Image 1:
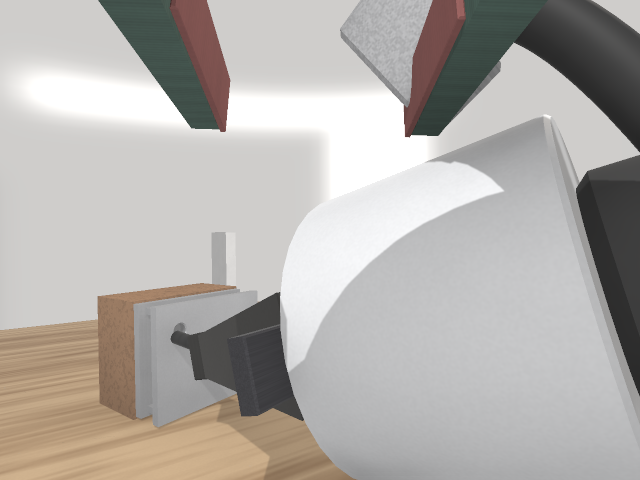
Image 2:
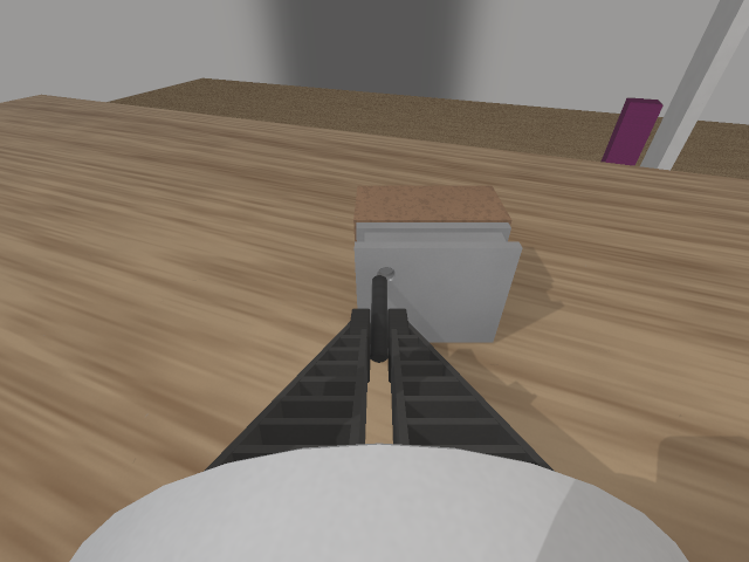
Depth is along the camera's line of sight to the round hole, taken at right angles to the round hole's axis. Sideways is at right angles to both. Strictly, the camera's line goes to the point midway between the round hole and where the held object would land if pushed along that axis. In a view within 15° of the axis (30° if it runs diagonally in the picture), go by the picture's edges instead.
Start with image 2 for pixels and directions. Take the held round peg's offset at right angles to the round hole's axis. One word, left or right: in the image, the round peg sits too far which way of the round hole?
left
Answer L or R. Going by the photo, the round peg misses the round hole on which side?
L
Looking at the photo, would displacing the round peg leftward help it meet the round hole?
No
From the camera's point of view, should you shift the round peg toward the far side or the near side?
The near side
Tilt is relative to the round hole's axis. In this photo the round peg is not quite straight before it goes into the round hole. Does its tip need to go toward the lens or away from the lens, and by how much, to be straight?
Away from the lens, 4°
